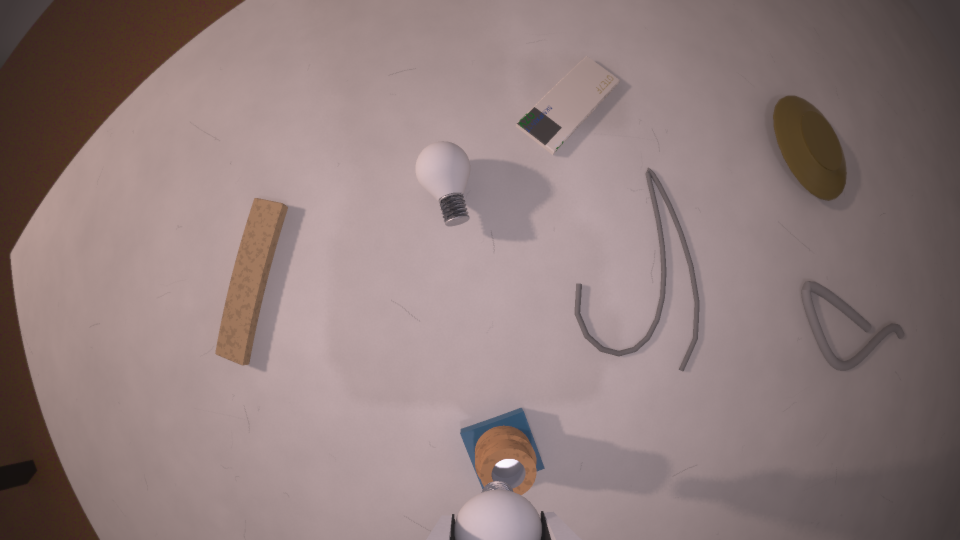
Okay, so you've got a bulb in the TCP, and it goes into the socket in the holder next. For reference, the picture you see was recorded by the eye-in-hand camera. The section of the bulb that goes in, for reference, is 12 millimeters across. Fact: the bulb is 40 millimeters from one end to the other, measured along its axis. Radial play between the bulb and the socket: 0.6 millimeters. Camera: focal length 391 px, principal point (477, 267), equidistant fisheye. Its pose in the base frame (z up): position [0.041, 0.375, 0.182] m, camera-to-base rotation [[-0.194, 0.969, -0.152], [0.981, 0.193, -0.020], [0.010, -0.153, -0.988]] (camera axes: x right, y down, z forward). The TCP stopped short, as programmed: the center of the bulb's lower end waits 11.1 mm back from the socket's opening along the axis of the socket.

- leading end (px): (497, 494)
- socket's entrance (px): (508, 474)
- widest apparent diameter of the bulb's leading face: 32 px
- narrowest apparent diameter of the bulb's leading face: 27 px
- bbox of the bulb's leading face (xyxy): [481, 480, 513, 507]
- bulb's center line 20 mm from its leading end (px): (497, 519)
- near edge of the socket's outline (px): (505, 459)
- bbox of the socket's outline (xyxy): [491, 458, 525, 489]
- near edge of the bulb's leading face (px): (494, 480)
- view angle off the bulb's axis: 25°
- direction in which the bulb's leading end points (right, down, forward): [0.04, 0.15, 0.99]
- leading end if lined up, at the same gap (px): (511, 485)
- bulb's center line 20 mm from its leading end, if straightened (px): (501, 519)
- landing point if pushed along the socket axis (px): (495, 483)
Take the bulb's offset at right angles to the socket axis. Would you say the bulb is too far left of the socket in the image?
Yes
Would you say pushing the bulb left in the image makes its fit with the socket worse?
Yes
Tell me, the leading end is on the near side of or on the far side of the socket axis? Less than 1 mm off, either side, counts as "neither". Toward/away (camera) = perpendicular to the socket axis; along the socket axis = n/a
far side
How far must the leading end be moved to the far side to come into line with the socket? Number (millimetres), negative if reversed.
-2.8
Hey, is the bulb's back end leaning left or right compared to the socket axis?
left
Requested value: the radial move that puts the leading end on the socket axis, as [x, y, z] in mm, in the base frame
[-4.6, 4.1, 0.0]
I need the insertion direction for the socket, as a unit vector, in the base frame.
[0.00, 0.00, -1.00]
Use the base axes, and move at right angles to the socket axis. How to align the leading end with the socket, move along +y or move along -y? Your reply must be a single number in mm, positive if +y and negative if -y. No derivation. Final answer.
4.1
